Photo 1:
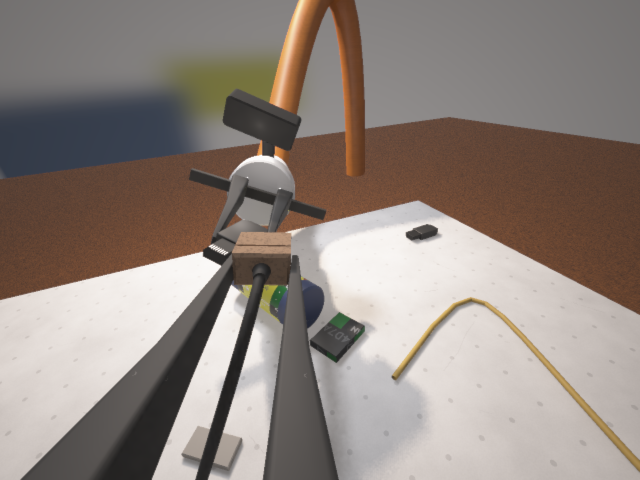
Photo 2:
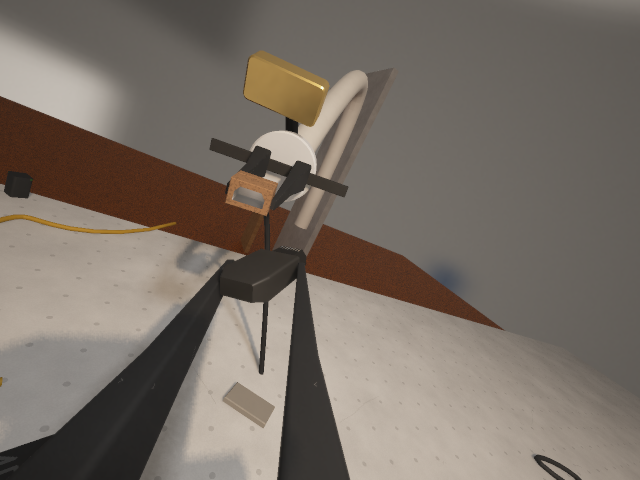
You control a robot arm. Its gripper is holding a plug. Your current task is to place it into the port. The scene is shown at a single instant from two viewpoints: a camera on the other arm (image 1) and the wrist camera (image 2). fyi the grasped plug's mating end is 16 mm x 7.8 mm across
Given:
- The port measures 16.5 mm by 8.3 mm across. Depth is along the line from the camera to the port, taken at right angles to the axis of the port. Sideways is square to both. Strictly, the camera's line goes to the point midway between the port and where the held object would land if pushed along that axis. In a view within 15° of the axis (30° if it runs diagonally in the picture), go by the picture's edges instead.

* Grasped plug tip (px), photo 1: (214, 257)
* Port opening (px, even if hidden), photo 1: (266, 246)
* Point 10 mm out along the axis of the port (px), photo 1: (268, 238)
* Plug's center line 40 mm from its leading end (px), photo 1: (253, 232)
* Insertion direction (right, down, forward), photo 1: [0.08, 0.39, -0.92]
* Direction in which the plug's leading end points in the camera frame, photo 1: [-0.32, 0.36, -0.88]
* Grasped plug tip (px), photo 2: (291, 254)
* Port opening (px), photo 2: (249, 197)
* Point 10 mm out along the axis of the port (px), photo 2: (245, 202)
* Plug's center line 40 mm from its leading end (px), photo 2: (246, 283)
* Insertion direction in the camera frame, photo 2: [-0.03, -0.38, 0.93]
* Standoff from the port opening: 19.5 mm
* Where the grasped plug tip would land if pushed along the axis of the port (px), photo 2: (294, 240)
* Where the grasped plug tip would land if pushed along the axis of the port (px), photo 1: (204, 274)
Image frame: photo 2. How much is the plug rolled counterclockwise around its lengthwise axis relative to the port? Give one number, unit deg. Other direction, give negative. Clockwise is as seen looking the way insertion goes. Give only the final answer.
15.9
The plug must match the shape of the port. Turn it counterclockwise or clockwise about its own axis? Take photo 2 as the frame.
Clockwise
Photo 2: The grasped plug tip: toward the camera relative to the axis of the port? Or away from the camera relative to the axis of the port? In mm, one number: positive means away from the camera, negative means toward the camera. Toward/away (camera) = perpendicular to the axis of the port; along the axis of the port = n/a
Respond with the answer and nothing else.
13.5
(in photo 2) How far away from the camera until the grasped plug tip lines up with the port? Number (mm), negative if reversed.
-13.5
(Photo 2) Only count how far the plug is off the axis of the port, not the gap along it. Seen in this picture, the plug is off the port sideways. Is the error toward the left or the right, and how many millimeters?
Toward the right, 31.1 mm
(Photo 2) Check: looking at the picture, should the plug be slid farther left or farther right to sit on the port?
Farther left
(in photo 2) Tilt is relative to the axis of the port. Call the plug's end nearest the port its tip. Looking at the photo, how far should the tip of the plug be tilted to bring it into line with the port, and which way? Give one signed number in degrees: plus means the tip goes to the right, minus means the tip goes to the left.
-23.2°
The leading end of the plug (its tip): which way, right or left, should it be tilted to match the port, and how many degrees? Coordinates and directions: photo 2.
Left, 23.2°
